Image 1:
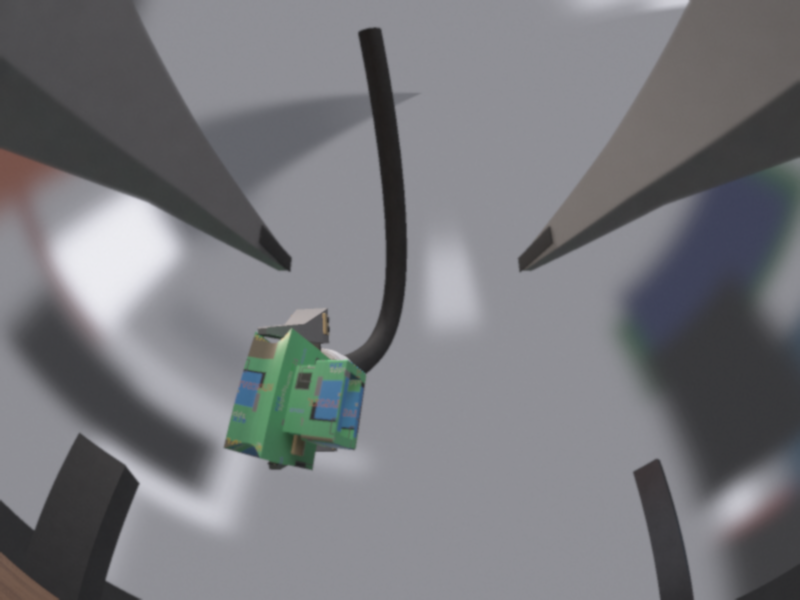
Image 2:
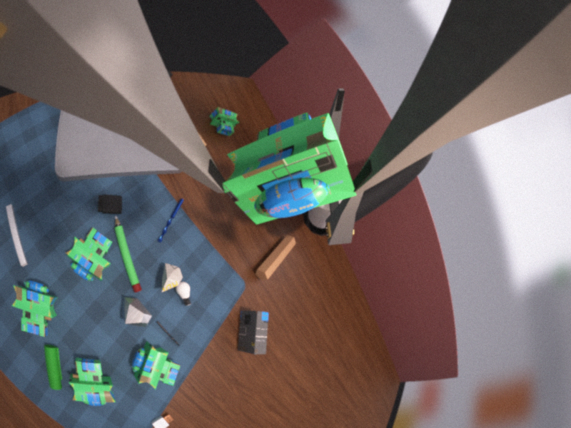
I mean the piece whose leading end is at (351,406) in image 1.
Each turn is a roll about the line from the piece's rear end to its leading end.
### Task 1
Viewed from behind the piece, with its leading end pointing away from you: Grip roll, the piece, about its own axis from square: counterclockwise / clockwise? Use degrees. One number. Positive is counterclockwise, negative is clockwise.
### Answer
25

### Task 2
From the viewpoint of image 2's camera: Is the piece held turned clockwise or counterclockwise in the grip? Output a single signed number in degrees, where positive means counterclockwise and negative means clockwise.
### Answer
25

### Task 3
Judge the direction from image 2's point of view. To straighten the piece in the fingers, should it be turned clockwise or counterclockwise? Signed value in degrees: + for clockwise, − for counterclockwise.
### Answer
25
